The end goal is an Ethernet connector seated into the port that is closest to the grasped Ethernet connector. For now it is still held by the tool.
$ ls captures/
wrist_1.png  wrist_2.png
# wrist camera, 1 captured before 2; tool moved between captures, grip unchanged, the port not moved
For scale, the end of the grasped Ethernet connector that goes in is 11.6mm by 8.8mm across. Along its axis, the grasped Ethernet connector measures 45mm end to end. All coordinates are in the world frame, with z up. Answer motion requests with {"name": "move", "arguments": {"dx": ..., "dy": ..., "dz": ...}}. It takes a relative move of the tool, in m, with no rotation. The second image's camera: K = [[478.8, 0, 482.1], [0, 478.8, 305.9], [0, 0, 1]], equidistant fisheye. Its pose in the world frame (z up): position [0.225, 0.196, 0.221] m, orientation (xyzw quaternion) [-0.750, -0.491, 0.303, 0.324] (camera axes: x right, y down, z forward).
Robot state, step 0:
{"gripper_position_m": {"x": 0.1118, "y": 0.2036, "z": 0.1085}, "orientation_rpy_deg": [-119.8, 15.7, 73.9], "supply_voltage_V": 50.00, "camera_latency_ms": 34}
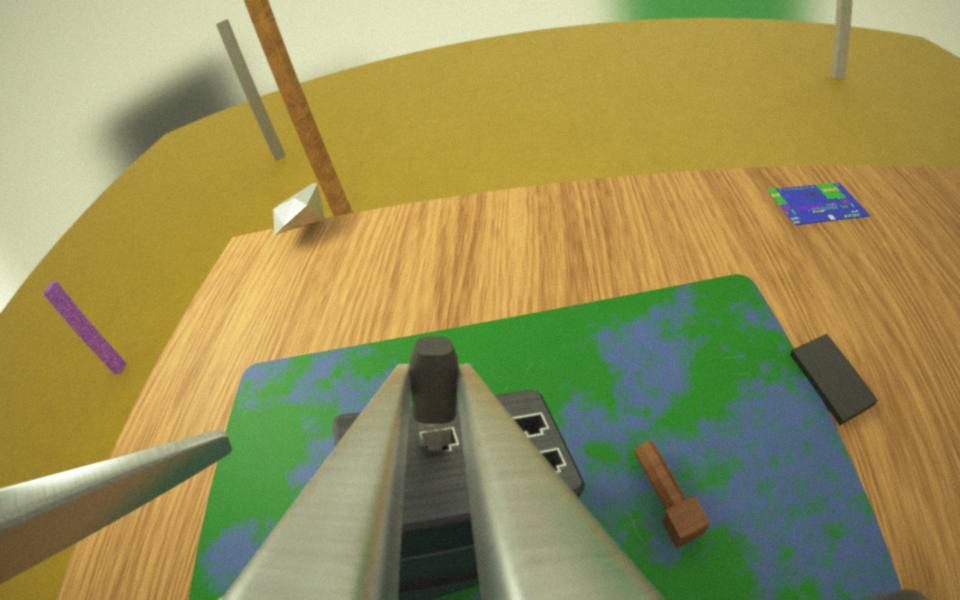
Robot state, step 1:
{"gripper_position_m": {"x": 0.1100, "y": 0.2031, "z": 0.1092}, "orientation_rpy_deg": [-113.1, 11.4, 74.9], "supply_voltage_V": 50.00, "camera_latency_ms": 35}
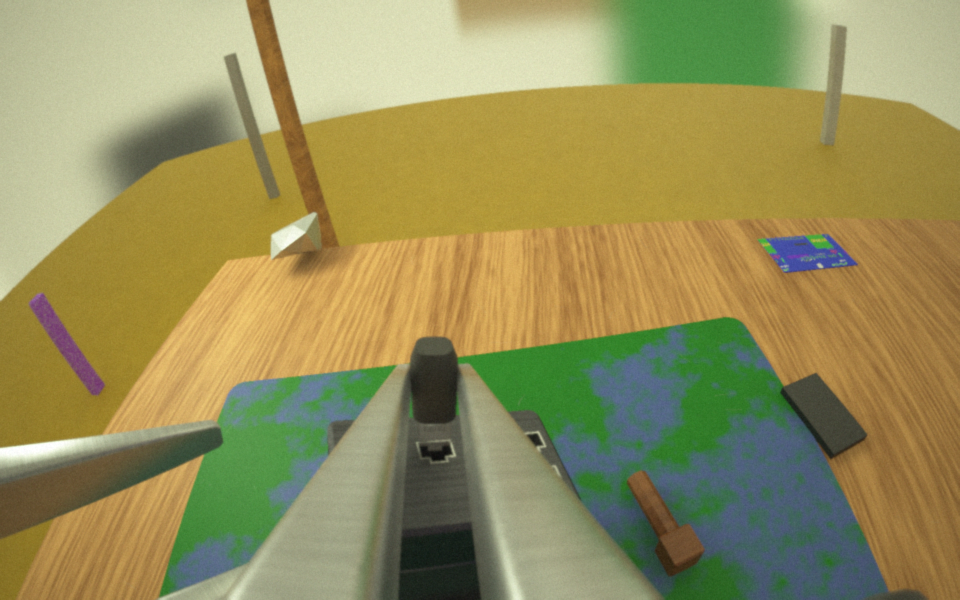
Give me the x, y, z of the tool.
{"x": 0.1100, "y": 0.2031, "z": 0.1092}
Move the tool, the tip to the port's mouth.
{"name": "move", "arguments": {"dx": 0.0027, "dy": -0.0009, "dz": -0.0024}}
